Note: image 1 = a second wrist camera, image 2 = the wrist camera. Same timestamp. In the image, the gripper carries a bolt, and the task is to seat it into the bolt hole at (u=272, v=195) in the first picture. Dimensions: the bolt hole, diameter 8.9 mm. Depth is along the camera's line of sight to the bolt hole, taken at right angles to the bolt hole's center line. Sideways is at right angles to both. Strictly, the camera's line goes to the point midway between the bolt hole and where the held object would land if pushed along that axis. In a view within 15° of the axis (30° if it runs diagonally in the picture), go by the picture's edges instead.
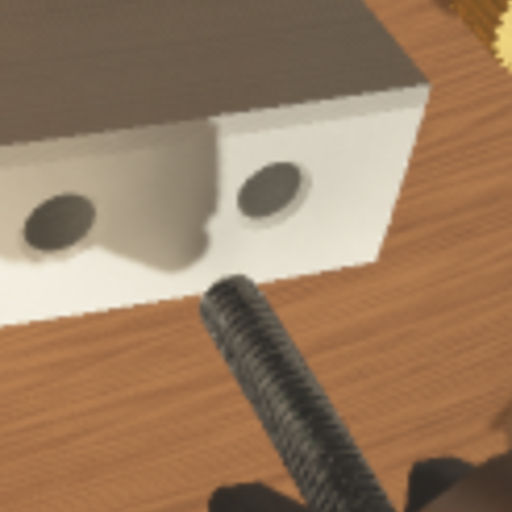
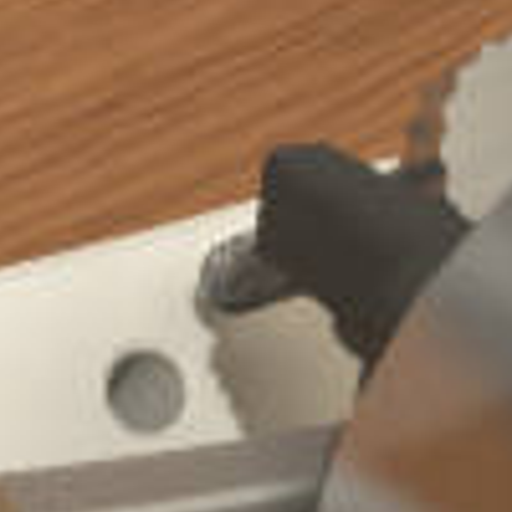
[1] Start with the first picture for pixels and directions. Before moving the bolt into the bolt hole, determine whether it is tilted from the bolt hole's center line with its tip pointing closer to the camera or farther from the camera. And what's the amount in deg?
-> 6° farther
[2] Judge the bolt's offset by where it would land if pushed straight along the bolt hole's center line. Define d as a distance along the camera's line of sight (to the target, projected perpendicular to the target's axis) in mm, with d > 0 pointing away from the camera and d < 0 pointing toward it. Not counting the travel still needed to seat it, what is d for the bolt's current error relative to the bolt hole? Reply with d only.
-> 1.9
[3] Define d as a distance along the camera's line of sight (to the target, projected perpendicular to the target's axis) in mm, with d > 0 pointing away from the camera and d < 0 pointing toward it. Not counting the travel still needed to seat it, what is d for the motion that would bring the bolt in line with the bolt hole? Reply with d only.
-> -1.9
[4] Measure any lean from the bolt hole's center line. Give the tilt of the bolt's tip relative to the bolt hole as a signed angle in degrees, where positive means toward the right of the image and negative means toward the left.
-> -4°
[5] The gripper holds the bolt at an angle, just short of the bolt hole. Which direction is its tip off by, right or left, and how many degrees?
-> Left, 4 degrees
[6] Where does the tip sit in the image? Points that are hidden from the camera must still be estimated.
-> (226,299)
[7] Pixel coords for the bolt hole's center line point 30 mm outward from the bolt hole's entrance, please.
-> (379,380)
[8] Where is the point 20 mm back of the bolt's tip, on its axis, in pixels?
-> (294,411)
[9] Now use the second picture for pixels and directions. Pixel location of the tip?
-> (231,277)
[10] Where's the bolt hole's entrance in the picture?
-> (150,389)
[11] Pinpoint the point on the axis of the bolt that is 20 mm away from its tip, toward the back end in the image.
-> (335,239)
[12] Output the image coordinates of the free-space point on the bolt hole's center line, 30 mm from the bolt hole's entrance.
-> (288,309)
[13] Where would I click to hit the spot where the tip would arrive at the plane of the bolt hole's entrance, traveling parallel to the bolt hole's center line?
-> (198,300)
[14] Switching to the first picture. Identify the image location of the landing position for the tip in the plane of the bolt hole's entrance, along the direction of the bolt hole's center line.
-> (202,252)
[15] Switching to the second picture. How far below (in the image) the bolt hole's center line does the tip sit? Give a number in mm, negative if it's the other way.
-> -5.4
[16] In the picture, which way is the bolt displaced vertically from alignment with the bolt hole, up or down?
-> Up
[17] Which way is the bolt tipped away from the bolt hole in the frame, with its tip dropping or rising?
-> rising
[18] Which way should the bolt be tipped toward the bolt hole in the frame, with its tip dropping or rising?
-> dropping
